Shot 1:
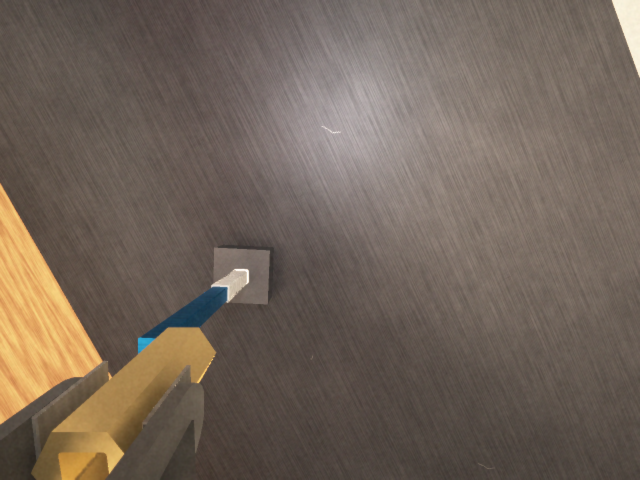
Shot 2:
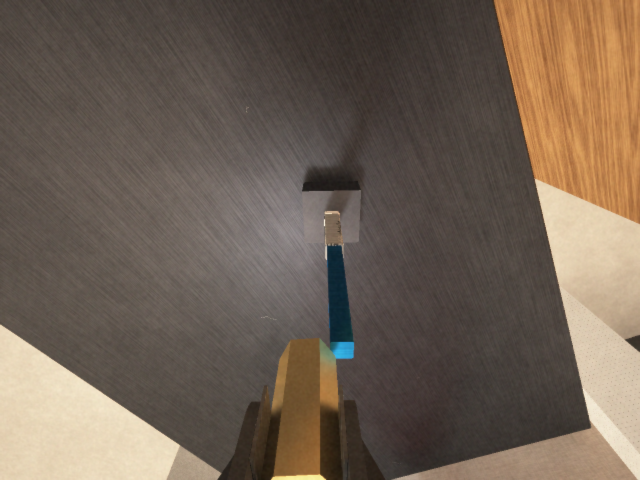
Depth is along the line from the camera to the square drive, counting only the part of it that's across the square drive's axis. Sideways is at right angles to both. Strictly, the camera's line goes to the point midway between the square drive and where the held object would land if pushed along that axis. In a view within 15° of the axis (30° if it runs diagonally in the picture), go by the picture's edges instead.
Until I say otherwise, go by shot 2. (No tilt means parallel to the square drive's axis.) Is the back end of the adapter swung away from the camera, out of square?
No
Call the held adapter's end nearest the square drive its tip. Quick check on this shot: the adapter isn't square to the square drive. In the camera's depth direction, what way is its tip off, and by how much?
Away from the camera, 4°
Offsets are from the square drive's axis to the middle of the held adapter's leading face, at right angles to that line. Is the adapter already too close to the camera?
No
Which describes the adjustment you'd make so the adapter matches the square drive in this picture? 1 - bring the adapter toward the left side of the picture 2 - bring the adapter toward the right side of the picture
2
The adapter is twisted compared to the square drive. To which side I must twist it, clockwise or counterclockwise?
Clockwise
